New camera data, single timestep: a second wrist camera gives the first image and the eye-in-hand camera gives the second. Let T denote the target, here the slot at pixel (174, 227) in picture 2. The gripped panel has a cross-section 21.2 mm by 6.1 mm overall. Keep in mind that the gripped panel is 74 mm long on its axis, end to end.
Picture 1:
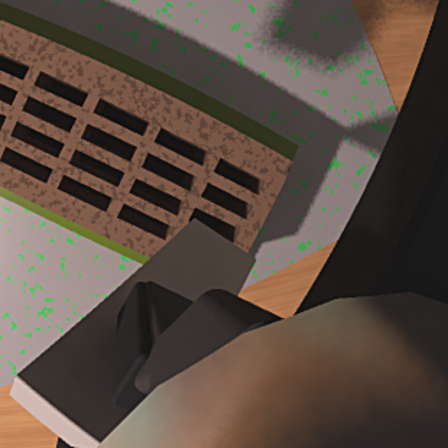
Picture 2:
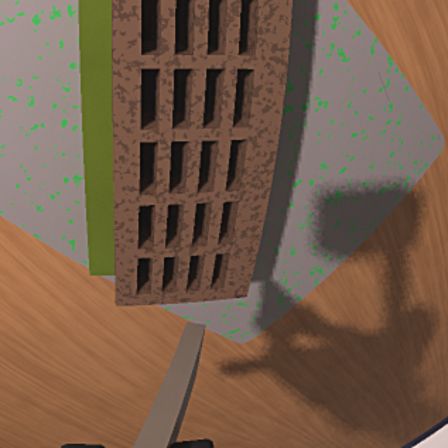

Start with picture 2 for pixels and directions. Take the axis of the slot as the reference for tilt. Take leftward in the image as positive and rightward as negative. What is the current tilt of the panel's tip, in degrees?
-14°
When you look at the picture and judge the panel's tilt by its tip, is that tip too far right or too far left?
The tip is too far right.
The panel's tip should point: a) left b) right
a
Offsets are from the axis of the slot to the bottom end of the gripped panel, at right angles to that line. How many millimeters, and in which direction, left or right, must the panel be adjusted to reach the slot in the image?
3.6 mm, right
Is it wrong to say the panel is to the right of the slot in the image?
Yes
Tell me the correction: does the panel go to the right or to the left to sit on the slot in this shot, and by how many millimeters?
To the right, 3.6 millimeters
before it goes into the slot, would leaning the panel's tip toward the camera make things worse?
no
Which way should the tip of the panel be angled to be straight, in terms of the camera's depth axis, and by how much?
Toward the camera, 26°
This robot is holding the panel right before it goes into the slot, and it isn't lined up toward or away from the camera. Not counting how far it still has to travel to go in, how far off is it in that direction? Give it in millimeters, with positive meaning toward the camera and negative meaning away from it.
-16.1 mm
